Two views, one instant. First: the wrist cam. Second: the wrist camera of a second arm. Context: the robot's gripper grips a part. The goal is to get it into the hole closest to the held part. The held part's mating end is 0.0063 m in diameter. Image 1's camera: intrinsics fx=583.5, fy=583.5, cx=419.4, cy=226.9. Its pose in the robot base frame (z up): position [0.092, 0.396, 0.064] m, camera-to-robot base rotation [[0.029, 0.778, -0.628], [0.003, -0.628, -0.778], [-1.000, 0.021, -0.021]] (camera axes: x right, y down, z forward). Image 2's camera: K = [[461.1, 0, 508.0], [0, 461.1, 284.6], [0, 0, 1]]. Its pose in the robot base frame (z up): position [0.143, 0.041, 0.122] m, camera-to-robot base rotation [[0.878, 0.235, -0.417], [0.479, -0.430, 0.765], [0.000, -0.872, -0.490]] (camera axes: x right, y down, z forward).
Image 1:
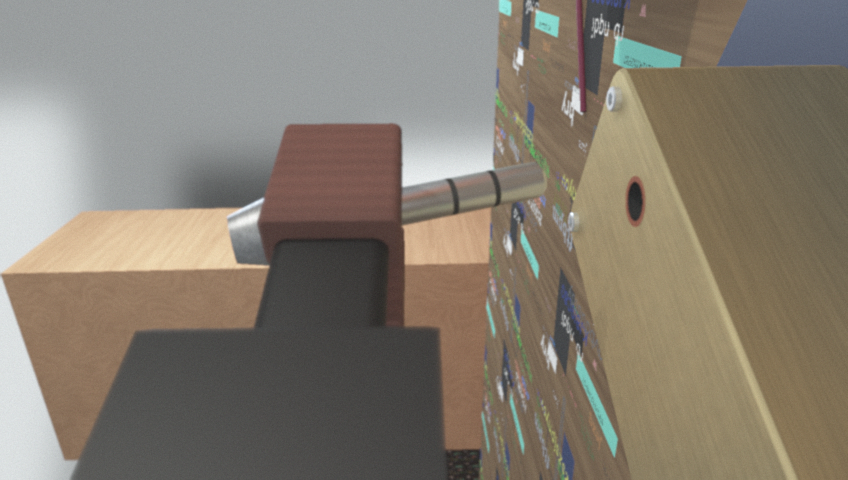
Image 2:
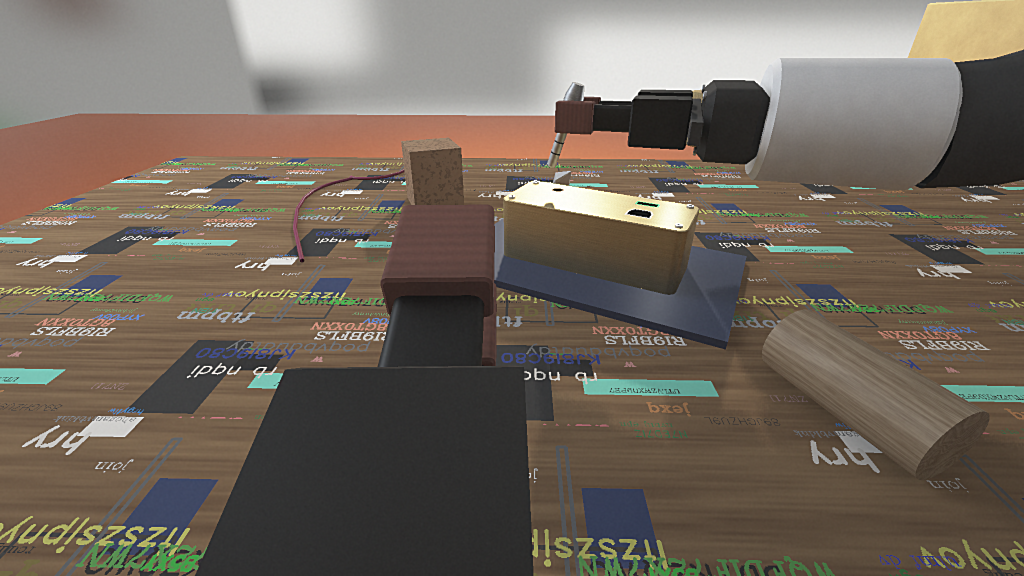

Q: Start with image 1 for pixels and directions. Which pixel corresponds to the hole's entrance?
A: (635, 201)

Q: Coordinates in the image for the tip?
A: (540, 178)

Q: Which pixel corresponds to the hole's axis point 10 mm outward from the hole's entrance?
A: (576, 202)

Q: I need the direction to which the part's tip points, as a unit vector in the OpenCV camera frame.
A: [0.95, -0.20, 0.23]

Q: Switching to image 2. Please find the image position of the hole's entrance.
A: (557, 189)

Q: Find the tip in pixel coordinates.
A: (551, 166)

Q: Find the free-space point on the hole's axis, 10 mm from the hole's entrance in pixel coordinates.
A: (558, 175)

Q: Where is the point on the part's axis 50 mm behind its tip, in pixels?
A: (577, 88)

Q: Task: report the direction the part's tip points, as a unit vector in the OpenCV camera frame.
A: [-0.26, 0.80, 0.55]

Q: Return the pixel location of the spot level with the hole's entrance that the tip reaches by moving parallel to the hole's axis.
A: (550, 188)

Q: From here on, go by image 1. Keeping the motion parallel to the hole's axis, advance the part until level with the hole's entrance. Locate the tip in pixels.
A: (626, 177)

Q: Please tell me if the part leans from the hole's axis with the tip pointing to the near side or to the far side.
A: far side

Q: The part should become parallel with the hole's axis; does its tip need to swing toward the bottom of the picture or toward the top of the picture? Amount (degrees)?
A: down, 9.6°

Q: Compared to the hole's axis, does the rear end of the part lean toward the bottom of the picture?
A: yes

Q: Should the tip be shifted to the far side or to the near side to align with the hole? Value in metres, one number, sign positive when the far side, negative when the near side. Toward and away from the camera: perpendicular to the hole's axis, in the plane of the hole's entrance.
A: -0.0038

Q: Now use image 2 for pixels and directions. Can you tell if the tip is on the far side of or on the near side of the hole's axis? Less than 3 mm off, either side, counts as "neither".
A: neither

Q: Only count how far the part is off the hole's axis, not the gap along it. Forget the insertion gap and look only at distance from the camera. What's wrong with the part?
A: Too far from the camera.

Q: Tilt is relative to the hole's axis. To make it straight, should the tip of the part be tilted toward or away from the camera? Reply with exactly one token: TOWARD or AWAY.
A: TOWARD

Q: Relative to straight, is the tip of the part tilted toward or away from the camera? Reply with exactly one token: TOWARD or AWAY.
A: AWAY
